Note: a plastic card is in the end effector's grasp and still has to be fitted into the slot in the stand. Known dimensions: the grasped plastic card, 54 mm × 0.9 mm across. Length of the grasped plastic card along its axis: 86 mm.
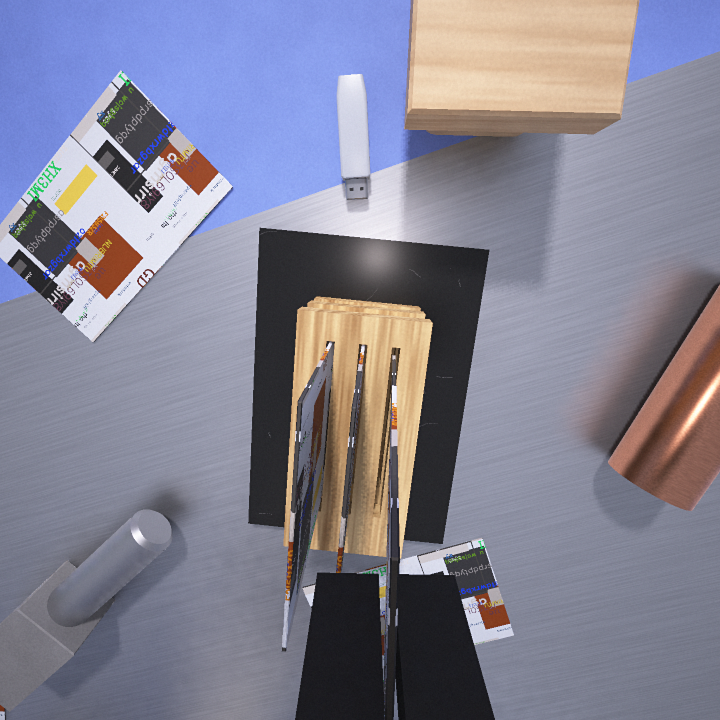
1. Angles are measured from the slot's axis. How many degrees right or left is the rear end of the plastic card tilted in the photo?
2° left.

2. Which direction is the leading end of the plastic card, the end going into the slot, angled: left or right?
right

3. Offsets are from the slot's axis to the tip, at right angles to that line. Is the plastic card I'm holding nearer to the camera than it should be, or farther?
It's farther than it should be.

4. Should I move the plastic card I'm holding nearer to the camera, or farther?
I should move it nearer.

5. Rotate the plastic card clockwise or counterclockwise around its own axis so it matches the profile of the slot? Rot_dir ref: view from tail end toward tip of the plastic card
Clockwise

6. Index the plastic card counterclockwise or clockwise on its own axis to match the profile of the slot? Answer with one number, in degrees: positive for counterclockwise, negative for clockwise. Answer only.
-5

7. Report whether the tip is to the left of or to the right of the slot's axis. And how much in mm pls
1.5 mm right
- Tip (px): (391, 443)
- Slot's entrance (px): (385, 436)
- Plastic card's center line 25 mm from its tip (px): (390, 486)
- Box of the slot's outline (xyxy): [372, 347, 400, 517]
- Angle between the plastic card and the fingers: 4°
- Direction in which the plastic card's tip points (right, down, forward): [0.07, -0.23, 0.97]
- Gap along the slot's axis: 2.5 mm
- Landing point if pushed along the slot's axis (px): (390, 439)
